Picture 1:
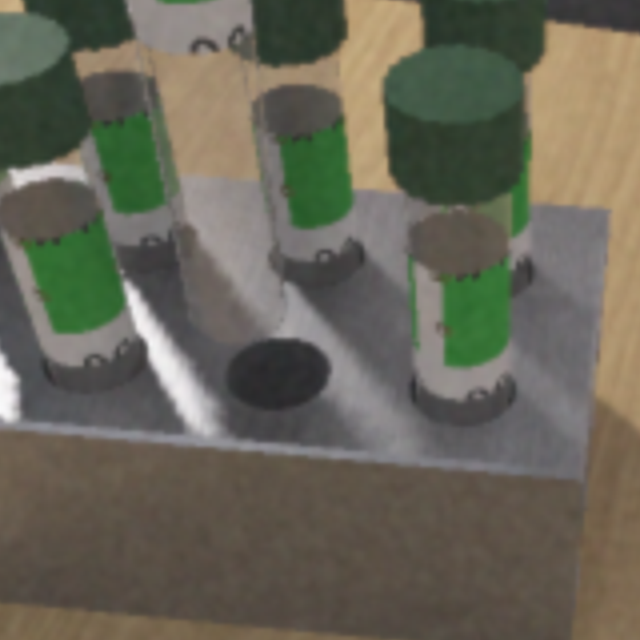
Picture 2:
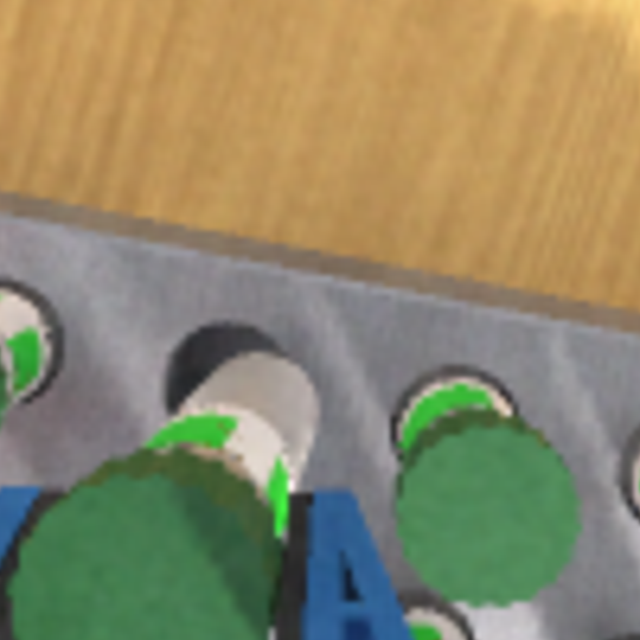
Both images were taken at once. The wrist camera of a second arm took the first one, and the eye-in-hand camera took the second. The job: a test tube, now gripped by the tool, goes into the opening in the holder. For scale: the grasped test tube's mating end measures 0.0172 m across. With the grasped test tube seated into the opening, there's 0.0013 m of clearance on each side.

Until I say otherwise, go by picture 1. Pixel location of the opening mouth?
(278, 372)
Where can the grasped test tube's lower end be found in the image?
(239, 314)
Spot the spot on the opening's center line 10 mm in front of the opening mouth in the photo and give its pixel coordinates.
(271, 331)
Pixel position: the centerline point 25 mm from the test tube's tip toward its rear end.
(220, 197)
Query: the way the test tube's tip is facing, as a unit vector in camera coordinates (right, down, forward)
[-0.06, 0.62, 0.78]
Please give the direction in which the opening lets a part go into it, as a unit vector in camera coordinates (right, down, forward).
[-0.02, 0.63, 0.78]
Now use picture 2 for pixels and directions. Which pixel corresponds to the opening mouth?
(227, 387)
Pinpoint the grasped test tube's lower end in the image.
(259, 412)
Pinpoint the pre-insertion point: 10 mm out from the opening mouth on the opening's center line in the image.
(223, 396)
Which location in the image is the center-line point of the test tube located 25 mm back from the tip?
(242, 439)
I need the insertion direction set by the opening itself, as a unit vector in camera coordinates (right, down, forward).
[-0.01, -0.04, 1.00]
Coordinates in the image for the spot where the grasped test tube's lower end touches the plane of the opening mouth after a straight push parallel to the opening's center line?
(263, 399)
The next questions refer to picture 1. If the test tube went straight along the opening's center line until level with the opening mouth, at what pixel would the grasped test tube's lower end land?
(250, 367)
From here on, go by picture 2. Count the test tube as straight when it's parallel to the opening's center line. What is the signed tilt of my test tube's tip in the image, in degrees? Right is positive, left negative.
2.0°
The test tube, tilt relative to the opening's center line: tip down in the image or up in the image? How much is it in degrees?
0.7 degrees down
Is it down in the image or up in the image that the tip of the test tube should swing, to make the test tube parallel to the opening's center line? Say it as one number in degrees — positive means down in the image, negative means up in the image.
-0.7
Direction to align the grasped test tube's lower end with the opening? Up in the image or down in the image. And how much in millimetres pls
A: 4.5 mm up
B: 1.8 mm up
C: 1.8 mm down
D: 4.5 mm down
B
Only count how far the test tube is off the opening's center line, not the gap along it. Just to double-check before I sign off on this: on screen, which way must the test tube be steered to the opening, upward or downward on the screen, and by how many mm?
Upward, 1.8 mm
